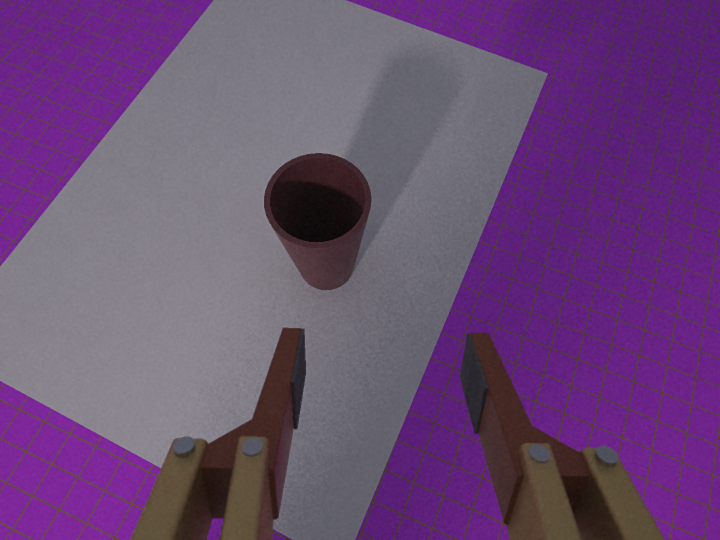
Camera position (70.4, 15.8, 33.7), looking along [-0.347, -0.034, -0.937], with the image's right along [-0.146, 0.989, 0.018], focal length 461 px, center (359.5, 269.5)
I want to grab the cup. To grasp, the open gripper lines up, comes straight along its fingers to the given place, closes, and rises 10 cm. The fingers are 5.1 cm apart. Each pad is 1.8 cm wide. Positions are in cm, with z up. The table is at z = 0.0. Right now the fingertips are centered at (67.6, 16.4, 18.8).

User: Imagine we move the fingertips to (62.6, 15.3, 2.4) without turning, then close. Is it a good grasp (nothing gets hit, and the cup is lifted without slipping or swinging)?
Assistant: No.

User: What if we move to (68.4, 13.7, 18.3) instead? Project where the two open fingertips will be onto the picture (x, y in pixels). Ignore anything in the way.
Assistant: (221, 364) and (376, 367)

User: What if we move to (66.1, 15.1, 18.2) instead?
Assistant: (276, 304) and (423, 308)
